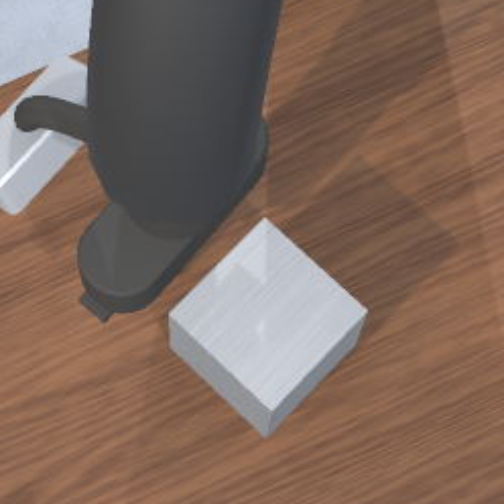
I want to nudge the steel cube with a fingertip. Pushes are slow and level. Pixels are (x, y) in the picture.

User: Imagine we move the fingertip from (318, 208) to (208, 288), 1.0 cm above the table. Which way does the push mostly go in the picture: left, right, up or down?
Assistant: left

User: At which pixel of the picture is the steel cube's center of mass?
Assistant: (265, 329)

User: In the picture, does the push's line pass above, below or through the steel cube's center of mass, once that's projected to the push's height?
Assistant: Above it

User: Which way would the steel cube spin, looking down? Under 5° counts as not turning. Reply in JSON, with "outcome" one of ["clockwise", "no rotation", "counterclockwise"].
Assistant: {"outcome": "counterclockwise"}
